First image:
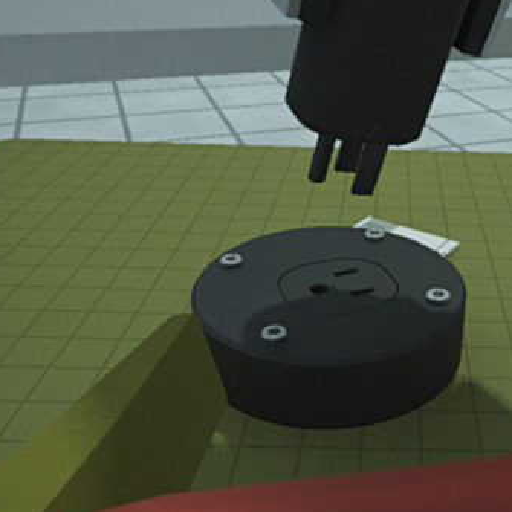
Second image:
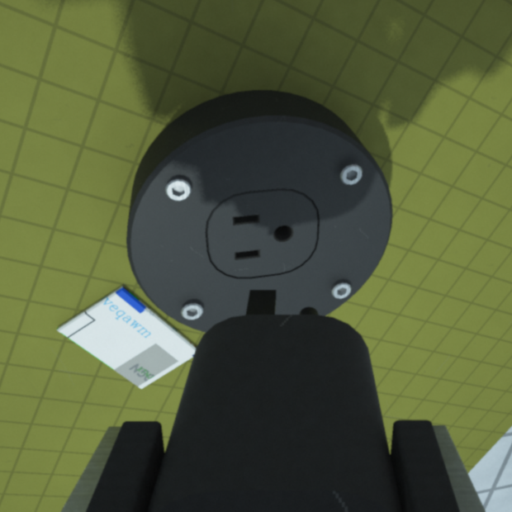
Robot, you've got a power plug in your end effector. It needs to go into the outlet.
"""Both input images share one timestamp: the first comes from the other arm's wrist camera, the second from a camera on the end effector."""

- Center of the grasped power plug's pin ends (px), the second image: (284,314)
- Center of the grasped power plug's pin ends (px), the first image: (335,181)
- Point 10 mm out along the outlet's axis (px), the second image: (269,256)
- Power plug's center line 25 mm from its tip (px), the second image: (281,387)

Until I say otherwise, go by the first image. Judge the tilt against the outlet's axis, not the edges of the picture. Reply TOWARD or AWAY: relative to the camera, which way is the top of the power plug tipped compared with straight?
TOWARD

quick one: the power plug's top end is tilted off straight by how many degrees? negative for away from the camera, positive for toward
+5°

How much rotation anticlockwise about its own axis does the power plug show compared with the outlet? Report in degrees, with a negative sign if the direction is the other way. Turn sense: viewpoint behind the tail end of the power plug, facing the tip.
0

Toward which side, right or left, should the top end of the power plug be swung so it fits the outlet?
left

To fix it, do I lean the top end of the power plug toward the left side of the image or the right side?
Left side
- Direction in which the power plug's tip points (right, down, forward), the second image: [-0.01, -0.34, 0.94]
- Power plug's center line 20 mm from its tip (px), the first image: (355,113)
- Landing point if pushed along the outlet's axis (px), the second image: (264,238)
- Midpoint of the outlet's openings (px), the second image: (264,235)

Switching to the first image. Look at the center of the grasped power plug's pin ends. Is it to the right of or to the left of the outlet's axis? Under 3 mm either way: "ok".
ok

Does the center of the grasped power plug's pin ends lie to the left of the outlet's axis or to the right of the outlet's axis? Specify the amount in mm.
Left, 0.4 mm
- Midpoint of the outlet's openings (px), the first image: (338,284)

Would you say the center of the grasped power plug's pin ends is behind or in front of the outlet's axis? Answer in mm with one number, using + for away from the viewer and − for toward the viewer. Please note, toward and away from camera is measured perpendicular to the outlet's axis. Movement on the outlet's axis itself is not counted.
1.0

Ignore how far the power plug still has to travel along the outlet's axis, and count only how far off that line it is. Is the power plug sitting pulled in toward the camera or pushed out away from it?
Pushed out away from the camera, 1.0 mm.
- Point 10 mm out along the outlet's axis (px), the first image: (337,254)
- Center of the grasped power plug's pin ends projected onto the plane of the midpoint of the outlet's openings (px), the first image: (336,283)
